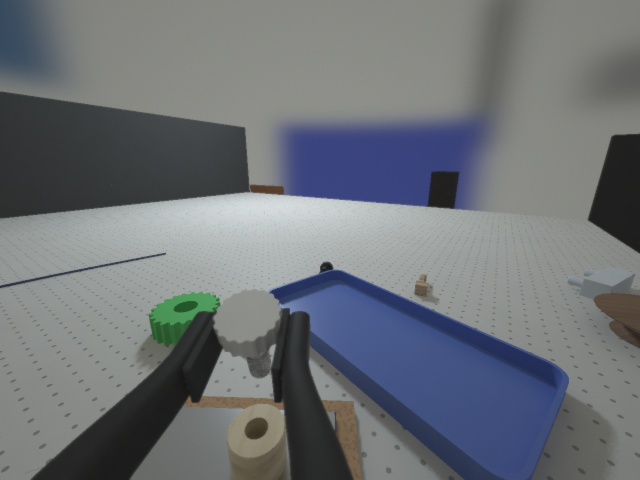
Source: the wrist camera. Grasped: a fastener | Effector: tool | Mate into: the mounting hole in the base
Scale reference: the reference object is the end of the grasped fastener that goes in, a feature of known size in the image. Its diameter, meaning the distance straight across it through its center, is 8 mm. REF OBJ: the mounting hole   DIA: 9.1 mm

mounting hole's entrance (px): (256, 428)
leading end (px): (260, 367)
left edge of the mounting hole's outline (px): (244, 431)
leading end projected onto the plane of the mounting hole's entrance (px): (265, 430)
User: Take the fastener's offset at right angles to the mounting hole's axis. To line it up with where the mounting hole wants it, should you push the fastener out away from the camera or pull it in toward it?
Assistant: Push out
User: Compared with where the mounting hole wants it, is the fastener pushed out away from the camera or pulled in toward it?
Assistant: Pulled in
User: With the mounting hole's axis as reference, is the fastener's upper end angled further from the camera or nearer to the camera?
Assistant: nearer
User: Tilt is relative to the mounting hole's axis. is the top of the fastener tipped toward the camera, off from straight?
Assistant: yes
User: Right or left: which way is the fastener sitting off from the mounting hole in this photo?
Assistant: right
